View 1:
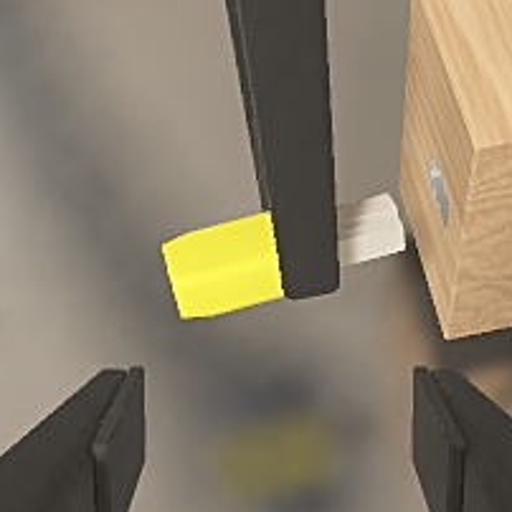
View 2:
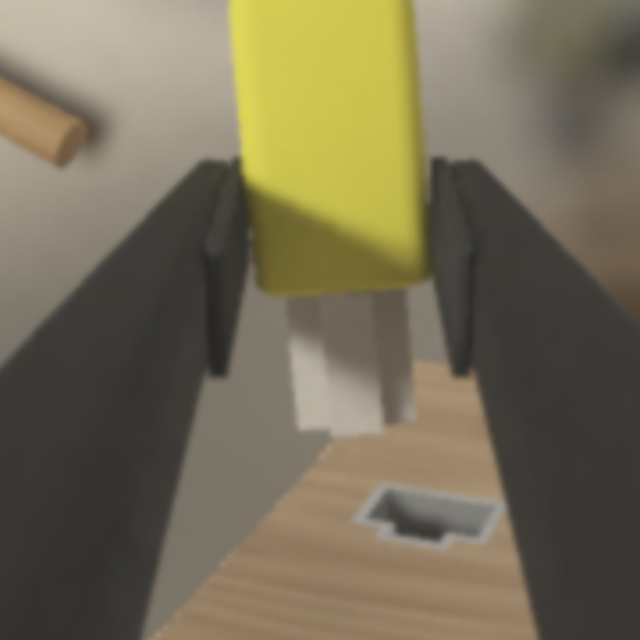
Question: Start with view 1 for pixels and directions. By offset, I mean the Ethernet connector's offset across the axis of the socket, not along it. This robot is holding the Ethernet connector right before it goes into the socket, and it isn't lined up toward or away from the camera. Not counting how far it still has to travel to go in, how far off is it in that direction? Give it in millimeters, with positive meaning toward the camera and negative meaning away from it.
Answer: +6 mm
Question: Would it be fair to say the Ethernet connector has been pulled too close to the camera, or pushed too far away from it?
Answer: pulled
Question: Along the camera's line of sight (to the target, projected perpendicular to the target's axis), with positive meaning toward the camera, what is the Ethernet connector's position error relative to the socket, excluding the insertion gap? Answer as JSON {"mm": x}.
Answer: {"mm": 6}
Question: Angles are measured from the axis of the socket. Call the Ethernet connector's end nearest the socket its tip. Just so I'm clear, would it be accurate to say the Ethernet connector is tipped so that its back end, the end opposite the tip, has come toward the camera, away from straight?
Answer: Yes
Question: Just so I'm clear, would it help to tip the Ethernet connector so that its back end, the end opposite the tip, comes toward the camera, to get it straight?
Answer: No
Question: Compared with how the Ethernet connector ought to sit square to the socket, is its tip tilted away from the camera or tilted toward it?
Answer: Away from the camera
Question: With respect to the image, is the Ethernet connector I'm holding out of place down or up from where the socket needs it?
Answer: down
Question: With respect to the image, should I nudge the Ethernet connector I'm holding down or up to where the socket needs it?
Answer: up
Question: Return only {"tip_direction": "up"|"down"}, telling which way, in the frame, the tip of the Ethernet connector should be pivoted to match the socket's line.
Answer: {"tip_direction": "down"}
